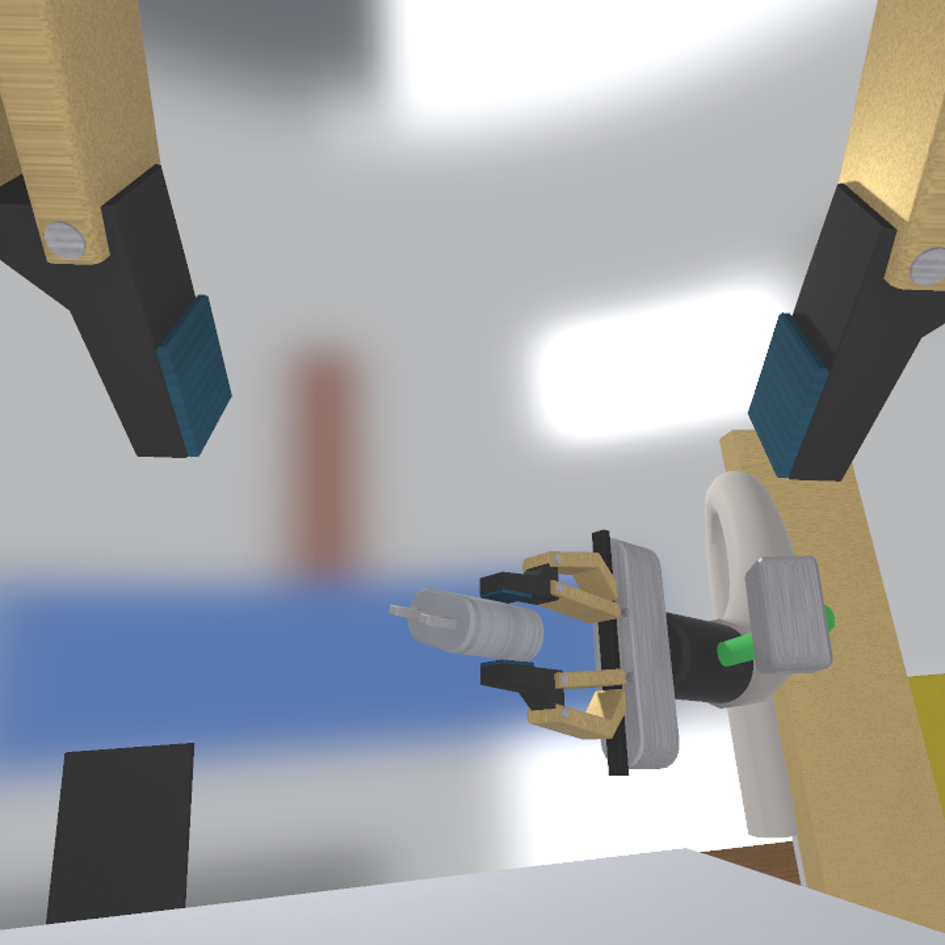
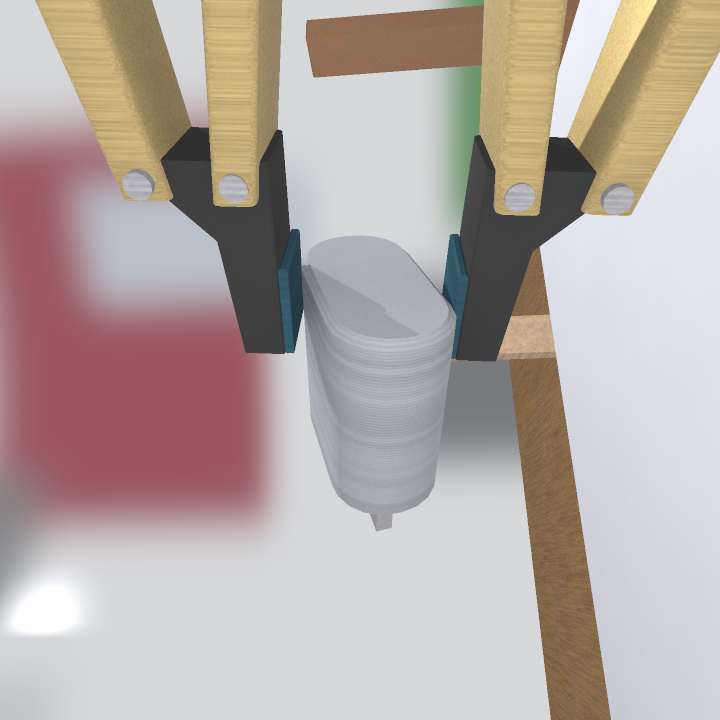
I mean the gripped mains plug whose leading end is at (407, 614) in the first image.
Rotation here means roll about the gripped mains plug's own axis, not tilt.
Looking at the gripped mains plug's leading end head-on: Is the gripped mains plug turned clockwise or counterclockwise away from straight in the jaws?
clockwise

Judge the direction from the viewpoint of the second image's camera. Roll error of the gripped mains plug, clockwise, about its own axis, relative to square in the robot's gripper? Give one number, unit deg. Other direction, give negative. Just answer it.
-18

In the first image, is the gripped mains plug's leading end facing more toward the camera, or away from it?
toward
